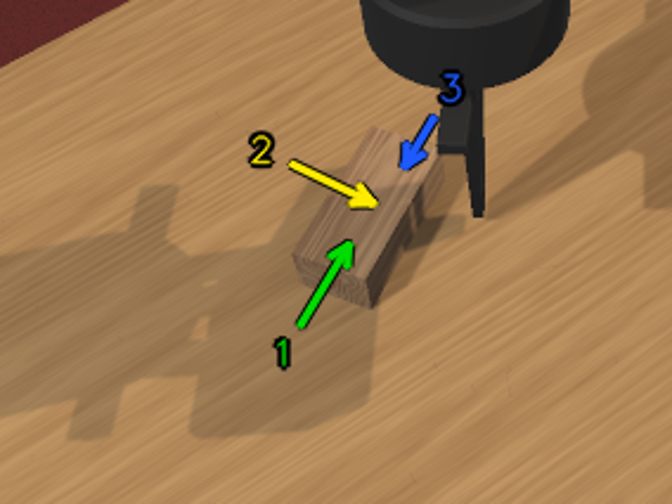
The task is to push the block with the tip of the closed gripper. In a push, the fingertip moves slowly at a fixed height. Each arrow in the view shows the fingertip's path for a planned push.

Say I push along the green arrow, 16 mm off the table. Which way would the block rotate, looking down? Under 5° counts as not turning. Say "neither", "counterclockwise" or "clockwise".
neither
